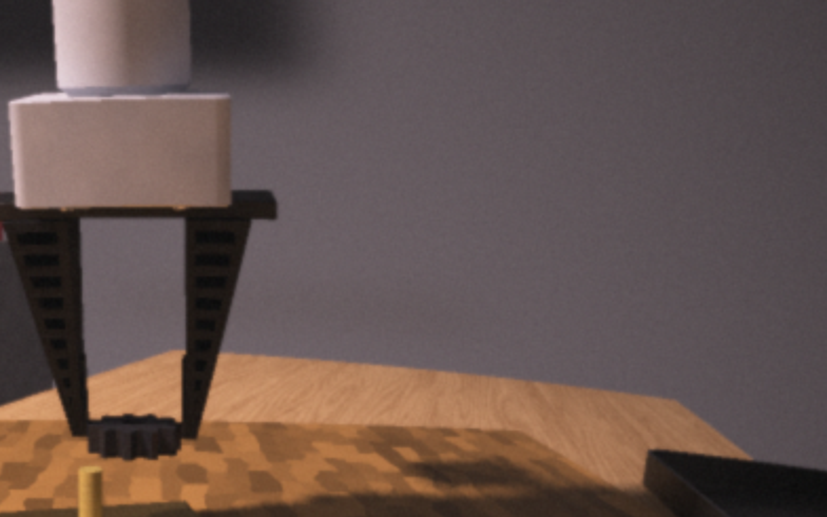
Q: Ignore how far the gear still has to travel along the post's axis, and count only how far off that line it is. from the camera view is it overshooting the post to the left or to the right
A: to the right
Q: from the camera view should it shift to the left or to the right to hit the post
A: to the left
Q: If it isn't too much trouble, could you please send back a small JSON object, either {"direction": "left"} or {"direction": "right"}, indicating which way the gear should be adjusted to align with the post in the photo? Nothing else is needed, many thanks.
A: {"direction": "left"}
